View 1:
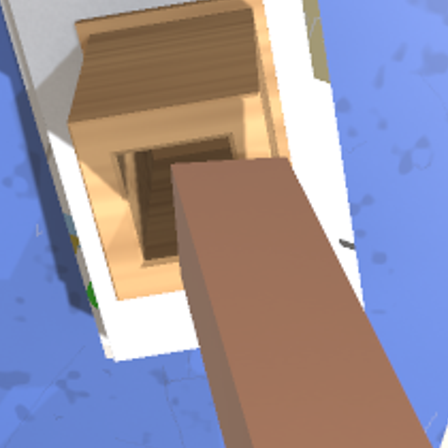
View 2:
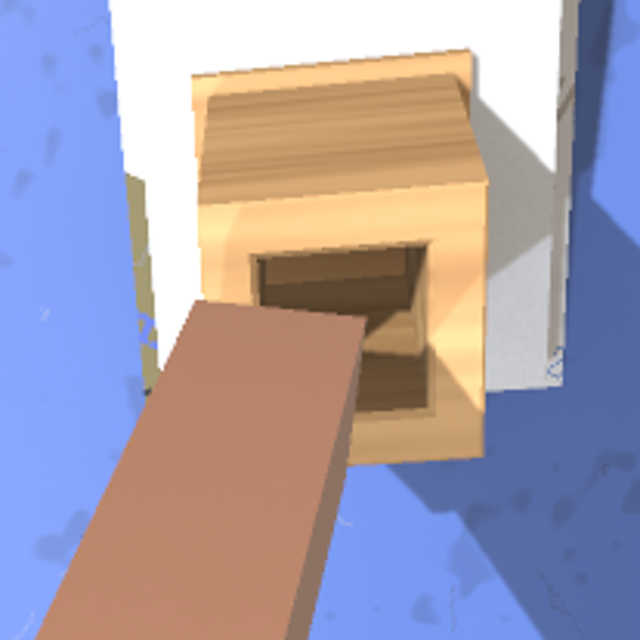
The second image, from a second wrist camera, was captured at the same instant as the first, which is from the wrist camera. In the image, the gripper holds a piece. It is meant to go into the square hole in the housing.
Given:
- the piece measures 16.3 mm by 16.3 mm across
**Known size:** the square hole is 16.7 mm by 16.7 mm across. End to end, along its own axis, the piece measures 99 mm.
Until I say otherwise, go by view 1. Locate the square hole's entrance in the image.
(185, 202)

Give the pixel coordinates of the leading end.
(232, 216)

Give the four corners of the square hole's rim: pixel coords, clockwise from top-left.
(115, 156), (228, 138), (250, 245), (143, 263)

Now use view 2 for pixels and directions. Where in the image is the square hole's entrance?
(344, 337)

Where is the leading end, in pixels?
(271, 390)

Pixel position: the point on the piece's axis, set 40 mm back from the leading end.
(207, 579)

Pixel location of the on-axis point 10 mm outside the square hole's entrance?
(347, 373)

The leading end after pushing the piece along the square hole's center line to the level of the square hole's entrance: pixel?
(271, 351)

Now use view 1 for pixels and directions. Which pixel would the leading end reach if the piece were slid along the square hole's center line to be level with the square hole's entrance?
(231, 188)

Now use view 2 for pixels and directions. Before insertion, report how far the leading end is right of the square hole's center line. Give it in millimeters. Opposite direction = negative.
-7.3

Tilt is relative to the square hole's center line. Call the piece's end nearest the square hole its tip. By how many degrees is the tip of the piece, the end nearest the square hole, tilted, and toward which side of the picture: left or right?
7° to the right

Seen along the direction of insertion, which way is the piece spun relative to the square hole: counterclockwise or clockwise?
It's spun clockwise.

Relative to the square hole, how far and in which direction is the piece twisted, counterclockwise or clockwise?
It's twisted 8° clockwise.
